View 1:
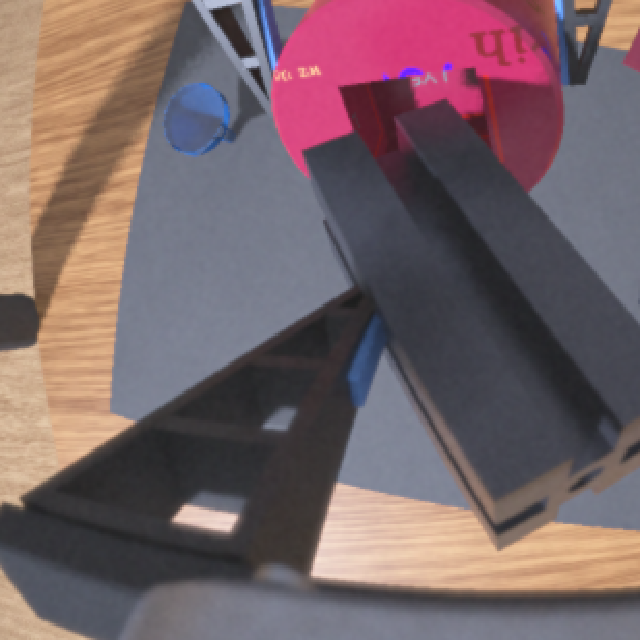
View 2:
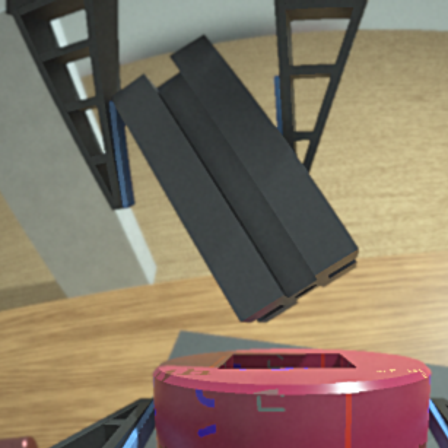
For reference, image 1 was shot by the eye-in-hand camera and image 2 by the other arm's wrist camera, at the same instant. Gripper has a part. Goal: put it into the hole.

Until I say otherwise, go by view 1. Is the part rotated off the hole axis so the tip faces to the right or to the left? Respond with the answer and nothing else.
left
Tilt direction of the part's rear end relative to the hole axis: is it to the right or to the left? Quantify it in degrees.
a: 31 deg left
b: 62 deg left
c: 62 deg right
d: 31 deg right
d
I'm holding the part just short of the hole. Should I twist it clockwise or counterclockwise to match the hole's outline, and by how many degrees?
Counterclockwise, 8 degrees.
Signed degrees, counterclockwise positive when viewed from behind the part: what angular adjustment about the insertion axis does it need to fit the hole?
+8
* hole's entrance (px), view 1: [420, 133]
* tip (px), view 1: [385, 180]
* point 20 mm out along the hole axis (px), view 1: [407, 193]
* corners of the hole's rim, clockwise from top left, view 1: [337, 86], [475, 67], [497, 177], [375, 190]
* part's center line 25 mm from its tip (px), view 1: [438, 263]
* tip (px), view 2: [305, 291]
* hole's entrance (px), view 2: [287, 360]
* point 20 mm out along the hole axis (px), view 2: [286, 280]
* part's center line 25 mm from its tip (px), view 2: [254, 209]
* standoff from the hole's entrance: 17.2 mm
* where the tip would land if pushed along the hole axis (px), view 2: [306, 360]
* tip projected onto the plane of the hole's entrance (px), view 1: [398, 129]
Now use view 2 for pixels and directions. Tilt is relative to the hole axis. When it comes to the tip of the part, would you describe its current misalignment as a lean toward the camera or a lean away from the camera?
Toward
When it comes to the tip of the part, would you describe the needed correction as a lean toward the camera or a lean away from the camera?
Away
